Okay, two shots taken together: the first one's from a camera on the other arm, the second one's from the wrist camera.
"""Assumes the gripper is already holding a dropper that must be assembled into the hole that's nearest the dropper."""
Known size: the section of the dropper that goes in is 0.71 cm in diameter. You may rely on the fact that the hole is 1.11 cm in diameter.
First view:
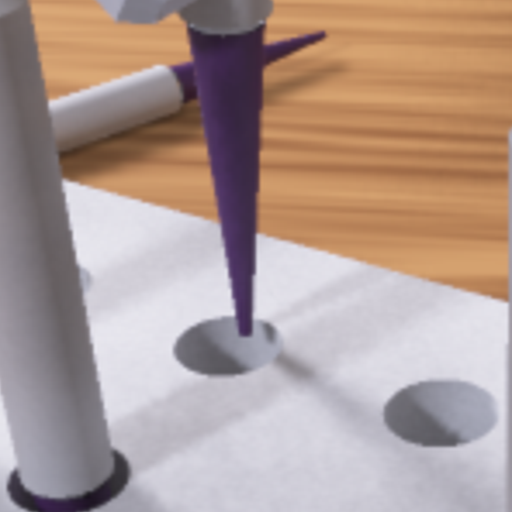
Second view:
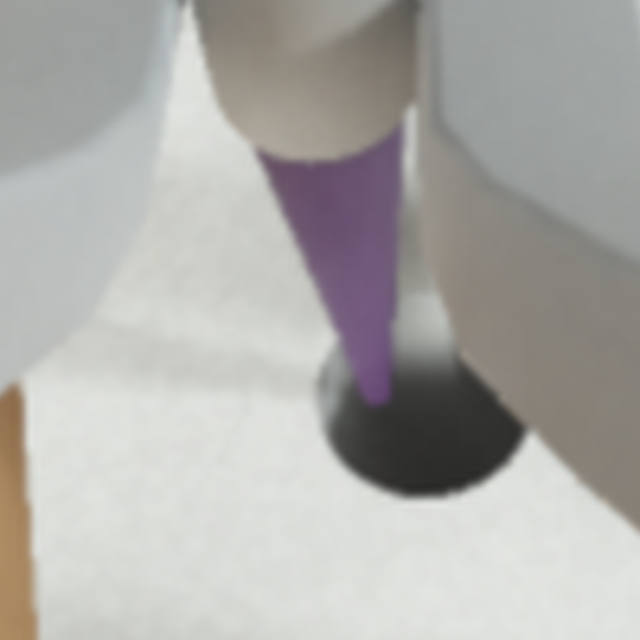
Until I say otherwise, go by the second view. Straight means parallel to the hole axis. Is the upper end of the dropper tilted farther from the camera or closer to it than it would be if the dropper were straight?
farther
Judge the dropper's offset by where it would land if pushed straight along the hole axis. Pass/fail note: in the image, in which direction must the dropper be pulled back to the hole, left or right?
Right
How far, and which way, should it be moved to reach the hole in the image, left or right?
2 mm right
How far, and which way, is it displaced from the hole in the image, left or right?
2 mm left
